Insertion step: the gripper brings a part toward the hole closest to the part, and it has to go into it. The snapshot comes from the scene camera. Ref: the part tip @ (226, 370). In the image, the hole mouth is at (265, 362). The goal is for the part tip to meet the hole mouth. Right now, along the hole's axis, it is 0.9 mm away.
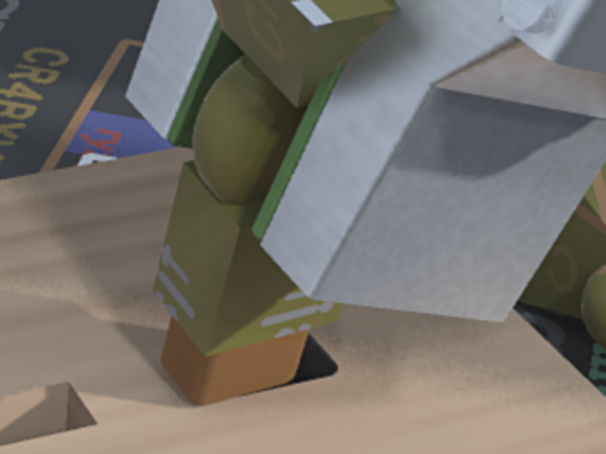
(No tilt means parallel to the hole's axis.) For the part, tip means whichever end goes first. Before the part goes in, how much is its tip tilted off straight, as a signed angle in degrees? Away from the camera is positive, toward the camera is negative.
+6.2°
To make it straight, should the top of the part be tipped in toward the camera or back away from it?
It should be tipped 6.2 degrees back away from the camera.
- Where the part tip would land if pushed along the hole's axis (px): (225, 377)
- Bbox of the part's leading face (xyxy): [157, 333, 295, 408]
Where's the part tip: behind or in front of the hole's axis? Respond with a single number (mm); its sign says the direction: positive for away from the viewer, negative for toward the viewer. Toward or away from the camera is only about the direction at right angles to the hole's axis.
-3
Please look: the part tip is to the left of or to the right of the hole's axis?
Left
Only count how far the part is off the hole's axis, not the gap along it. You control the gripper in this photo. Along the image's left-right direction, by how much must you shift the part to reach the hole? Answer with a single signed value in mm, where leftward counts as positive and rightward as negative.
-4 mm
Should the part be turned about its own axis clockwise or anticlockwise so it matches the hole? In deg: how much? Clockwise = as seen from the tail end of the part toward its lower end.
6.0 deg clockwise
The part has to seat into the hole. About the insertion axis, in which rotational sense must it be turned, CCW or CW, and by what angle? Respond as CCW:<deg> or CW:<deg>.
CW:6.0
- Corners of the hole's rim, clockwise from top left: (191, 352), (303, 328), (341, 372), (226, 397)
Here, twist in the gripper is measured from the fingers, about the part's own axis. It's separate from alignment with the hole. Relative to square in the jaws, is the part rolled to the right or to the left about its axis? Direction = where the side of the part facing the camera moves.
Right
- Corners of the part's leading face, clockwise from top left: (157, 360), (256, 333), (295, 380), (194, 408)
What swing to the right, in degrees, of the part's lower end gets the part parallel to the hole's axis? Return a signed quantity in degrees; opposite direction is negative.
+6.9
